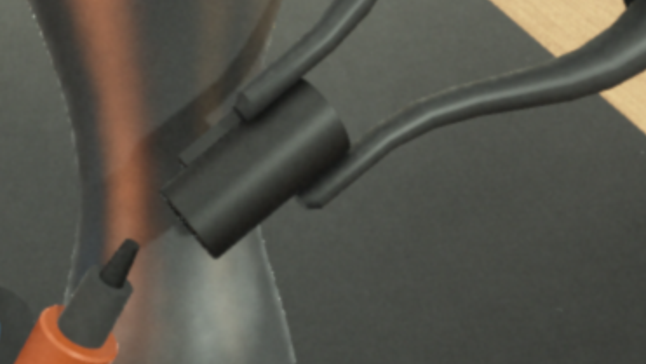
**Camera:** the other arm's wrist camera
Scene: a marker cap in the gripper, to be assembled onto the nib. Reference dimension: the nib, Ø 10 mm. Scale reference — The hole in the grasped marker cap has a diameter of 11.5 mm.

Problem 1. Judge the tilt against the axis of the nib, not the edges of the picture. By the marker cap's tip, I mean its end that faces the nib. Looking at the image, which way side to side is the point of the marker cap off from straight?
Left
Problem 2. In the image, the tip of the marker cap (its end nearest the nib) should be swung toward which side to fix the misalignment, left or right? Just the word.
right
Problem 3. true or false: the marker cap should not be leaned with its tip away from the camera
false
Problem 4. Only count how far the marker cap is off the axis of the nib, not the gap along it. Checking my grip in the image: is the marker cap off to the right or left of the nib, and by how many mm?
Right, 6.5 mm
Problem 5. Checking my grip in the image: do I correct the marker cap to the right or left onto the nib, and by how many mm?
Left, 6.5 mm
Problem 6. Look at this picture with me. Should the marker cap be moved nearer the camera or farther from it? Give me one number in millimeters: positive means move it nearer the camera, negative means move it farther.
-2.4 mm
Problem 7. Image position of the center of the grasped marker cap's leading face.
(187, 226)
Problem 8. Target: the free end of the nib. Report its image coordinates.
(132, 243)
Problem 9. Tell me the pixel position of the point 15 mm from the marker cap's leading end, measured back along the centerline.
(254, 170)
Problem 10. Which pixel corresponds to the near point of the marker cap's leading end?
(192, 230)
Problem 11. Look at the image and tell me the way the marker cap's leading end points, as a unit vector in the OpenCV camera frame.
[-0.77, 0.64, 0.03]
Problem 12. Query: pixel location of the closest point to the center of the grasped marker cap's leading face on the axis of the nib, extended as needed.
(157, 201)
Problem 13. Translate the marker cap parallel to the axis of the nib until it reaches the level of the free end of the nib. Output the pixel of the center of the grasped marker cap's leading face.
(161, 267)
